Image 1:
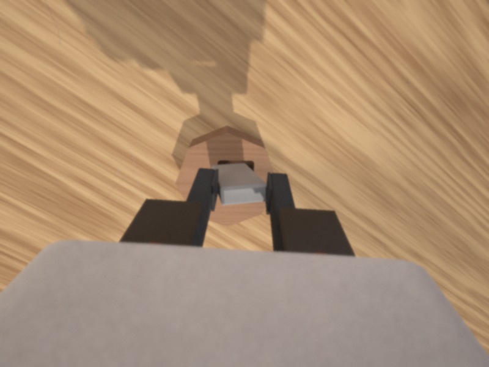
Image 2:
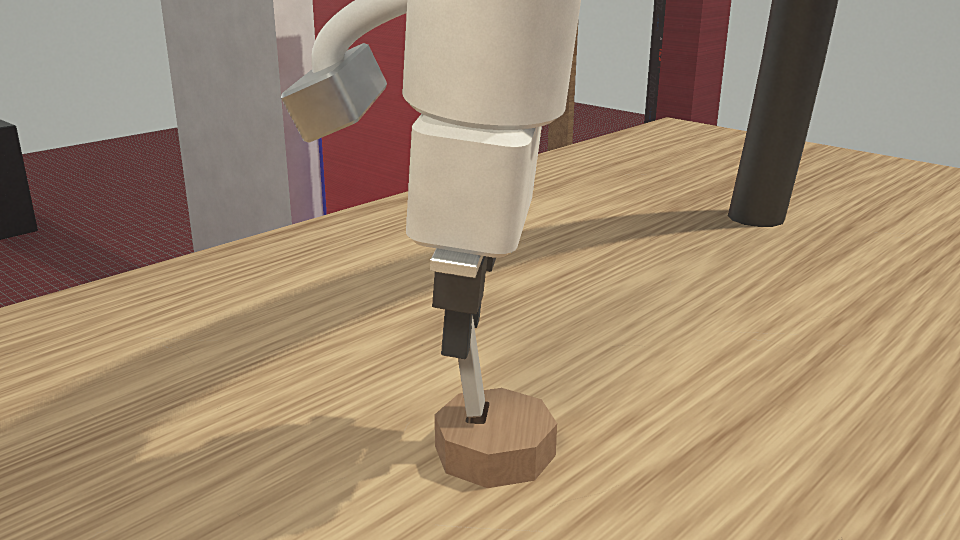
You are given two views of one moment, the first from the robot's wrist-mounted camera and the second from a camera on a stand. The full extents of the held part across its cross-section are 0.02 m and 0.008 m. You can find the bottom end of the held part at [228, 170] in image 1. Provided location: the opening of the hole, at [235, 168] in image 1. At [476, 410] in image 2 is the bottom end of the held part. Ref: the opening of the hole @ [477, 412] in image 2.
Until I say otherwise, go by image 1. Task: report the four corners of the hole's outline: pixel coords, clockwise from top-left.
[217, 160], [254, 160], [253, 176], [217, 176]
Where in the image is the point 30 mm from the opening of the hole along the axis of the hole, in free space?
[237, 189]
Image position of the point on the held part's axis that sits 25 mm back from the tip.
[235, 180]
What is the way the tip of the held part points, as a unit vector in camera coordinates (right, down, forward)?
[-0.19, -0.25, 0.95]
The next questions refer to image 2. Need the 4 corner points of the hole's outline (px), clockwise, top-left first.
[470, 400], [490, 401], [485, 424], [464, 423]
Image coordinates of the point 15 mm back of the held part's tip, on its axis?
[472, 383]
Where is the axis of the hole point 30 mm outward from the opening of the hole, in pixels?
[478, 361]
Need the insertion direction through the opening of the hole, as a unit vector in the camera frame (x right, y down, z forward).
[-0.01, 0.92, 0.39]
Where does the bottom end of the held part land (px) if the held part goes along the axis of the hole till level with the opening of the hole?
[476, 416]
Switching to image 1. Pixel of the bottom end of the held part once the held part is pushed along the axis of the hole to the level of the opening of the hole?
[228, 168]
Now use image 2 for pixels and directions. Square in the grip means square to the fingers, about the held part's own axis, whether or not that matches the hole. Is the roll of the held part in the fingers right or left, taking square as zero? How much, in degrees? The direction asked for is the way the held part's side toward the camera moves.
Right, 6°
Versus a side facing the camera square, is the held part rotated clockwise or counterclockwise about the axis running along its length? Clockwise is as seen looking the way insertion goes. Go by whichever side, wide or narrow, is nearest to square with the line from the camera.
Clockwise
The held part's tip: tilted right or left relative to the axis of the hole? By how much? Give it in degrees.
Right, 8°
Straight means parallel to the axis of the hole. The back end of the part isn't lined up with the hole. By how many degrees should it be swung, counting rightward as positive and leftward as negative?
+8°
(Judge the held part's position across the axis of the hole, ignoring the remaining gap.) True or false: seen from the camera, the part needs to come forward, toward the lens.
False
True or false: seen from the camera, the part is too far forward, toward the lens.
True
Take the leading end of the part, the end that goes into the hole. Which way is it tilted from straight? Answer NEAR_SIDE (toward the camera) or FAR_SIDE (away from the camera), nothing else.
NEAR_SIDE
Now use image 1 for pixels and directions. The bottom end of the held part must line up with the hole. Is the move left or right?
Right
